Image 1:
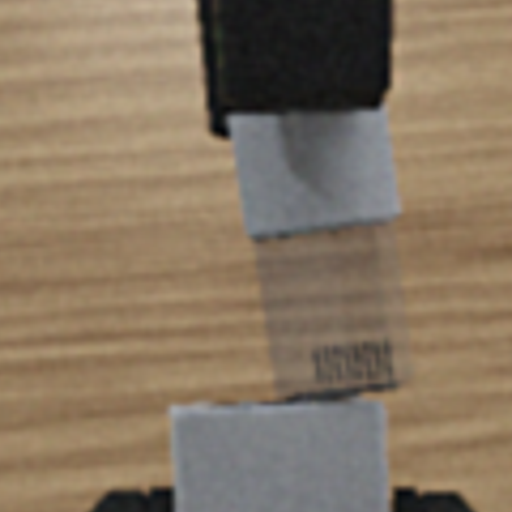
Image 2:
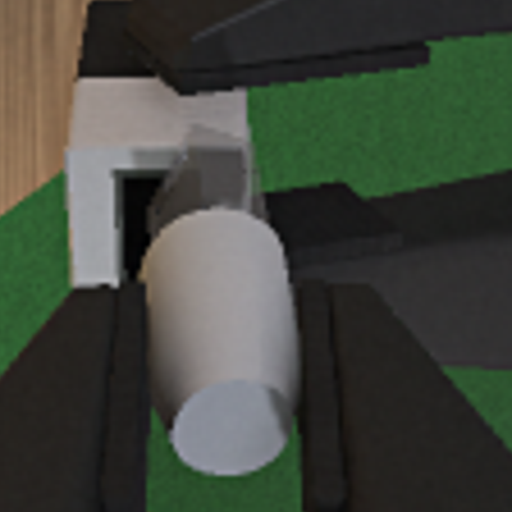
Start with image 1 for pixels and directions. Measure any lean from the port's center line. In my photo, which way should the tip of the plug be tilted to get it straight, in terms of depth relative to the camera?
Toward the camera
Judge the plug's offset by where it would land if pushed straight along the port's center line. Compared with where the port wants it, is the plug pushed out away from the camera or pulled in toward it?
Pulled in
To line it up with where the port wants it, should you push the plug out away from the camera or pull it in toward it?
Push out
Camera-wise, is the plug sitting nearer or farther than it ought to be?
nearer
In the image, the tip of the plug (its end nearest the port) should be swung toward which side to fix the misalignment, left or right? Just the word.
left
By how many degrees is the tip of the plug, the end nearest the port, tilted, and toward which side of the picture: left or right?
5.6° to the right
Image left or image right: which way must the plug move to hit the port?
Image left
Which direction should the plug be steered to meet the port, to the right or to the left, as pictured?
It should be steered to the left.
